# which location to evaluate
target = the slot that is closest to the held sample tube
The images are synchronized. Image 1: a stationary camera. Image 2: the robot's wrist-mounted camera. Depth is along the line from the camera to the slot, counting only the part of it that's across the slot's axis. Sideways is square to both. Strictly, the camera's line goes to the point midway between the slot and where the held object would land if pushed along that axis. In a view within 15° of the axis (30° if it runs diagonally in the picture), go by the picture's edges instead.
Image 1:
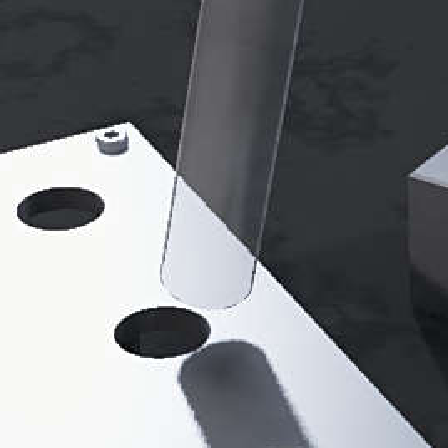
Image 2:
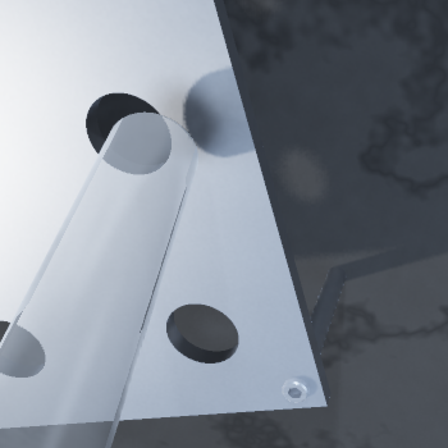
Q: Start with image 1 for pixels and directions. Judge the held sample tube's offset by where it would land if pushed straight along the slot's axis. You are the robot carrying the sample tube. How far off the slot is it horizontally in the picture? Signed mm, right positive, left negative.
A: +6.9 mm
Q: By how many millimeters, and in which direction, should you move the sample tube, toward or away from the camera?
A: 1.8 mm toward the camera
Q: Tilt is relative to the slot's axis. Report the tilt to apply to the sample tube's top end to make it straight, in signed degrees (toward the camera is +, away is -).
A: -4°
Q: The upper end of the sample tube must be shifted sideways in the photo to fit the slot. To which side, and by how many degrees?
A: Left, 10°
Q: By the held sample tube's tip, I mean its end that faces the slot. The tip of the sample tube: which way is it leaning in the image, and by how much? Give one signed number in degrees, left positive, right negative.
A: 10°
